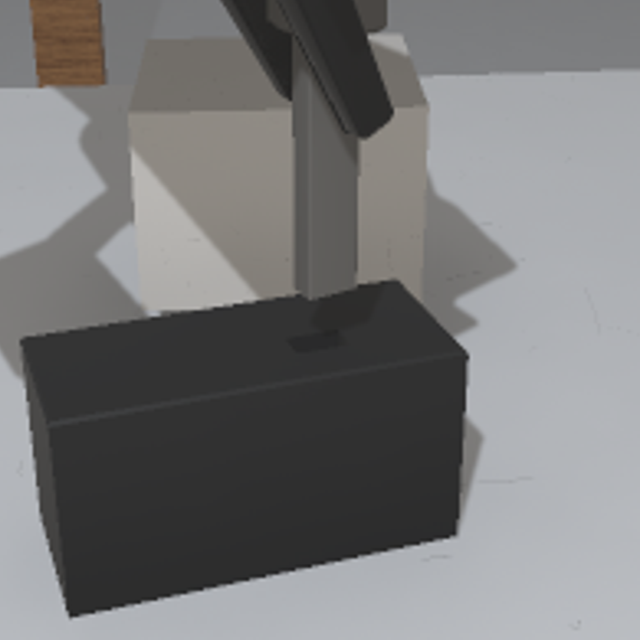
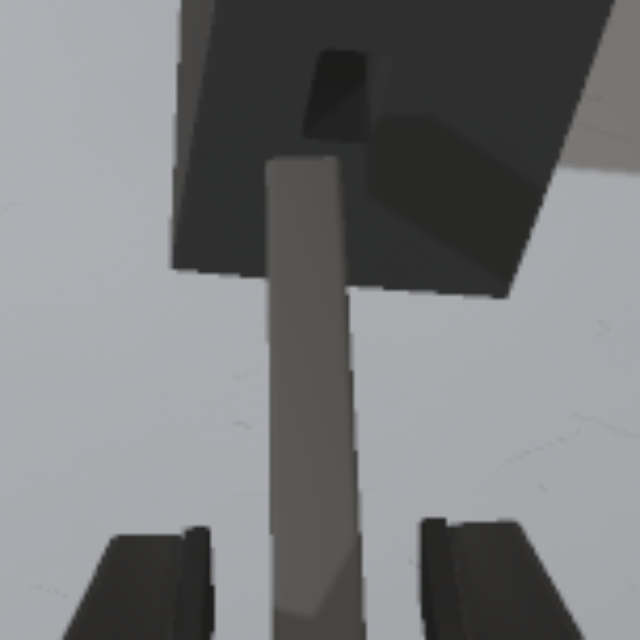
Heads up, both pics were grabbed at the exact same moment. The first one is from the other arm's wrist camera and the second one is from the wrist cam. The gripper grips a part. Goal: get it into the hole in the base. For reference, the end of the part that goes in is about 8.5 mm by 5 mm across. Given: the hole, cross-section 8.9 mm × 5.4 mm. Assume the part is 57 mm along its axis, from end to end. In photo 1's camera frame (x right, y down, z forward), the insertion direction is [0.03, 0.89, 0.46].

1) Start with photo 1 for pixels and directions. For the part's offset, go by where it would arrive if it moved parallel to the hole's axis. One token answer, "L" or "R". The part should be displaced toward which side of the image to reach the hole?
L
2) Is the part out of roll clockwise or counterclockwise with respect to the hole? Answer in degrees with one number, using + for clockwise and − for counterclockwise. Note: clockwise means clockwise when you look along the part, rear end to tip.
-11.0
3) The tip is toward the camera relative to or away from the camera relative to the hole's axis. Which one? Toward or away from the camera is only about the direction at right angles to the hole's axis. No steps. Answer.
Toward
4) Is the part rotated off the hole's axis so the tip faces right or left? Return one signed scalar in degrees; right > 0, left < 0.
0.0
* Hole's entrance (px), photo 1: [317, 341]
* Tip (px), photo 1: [325, 287]
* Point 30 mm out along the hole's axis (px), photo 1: [318, 162]
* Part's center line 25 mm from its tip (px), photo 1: [326, 130]
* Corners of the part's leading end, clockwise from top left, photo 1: [292, 287], [340, 275], [358, 287], [309, 300]
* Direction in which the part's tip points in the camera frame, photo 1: [0.03, 0.89, 0.46]
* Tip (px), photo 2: [304, 202]
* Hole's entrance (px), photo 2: [346, 97]
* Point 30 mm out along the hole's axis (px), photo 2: [366, 430]
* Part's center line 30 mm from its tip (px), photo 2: [317, 580]
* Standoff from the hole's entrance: 11.0 mm
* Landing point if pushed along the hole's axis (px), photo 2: [300, 93]
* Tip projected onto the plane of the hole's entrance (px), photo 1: [325, 351]
